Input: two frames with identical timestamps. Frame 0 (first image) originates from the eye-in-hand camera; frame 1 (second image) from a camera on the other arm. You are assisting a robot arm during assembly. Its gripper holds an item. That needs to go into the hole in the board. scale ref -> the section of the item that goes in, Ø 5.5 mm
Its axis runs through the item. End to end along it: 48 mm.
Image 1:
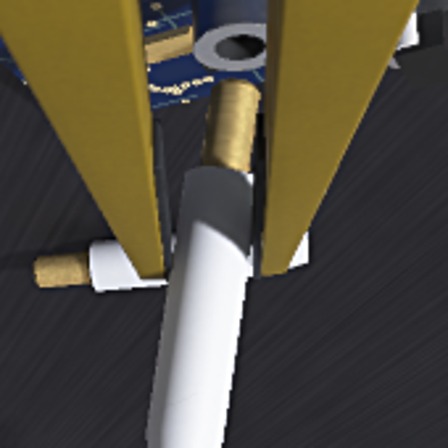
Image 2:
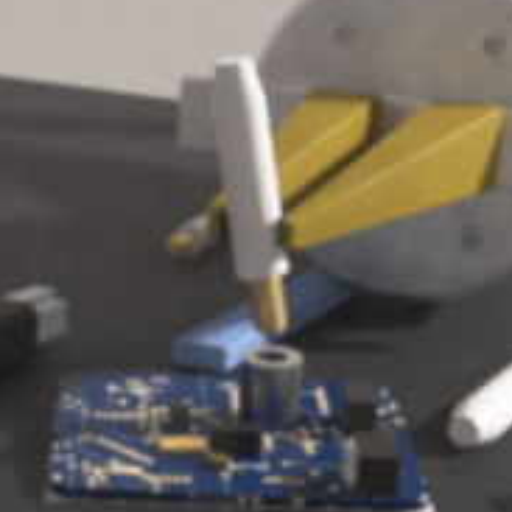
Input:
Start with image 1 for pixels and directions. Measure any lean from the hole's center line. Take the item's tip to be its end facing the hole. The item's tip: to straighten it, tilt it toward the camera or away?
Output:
Away, by 5.4°.

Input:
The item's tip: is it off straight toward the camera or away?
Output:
Toward, by 5.4°.

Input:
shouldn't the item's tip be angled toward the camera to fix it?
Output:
no

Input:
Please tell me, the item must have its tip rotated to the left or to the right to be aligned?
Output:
To the left.

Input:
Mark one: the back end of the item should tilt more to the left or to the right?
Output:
right

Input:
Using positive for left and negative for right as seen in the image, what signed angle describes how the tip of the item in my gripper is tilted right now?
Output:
-10.2°
